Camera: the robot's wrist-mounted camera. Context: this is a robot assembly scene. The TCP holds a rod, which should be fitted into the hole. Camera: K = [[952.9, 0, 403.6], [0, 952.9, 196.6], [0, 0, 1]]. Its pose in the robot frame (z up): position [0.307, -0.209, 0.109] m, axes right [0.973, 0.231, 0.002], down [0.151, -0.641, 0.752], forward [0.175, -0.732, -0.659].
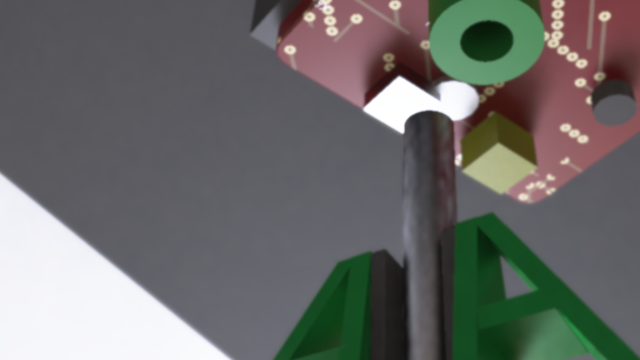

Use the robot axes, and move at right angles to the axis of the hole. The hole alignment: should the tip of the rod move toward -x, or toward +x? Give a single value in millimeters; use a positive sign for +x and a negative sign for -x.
4.8

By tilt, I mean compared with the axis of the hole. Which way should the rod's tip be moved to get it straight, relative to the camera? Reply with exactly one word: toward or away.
away

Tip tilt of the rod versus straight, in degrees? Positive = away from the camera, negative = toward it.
-7°

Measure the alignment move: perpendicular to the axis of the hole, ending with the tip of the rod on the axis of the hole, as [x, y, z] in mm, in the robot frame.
[4.8, 6.0, 0.0]

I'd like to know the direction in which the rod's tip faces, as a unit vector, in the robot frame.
[-0.03, 0.13, -0.99]

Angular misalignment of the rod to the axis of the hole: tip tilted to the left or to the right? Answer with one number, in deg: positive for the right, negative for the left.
1

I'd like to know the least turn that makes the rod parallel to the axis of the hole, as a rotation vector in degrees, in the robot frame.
[-7, -1, 0]

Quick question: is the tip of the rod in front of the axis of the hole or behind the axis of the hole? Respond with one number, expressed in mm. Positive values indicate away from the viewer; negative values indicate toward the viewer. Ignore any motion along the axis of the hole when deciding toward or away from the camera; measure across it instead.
4.2
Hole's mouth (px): (486, 41)
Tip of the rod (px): (428, 124)
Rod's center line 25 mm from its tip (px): (431, 347)
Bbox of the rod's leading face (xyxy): [403, 108, 454, 139]
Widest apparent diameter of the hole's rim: 54 px
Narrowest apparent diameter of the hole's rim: 41 px
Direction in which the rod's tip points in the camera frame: [0.00, -0.83, 0.55]
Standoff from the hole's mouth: 7.4 mm
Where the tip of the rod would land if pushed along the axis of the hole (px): (427, 75)
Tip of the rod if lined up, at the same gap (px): (491, 89)
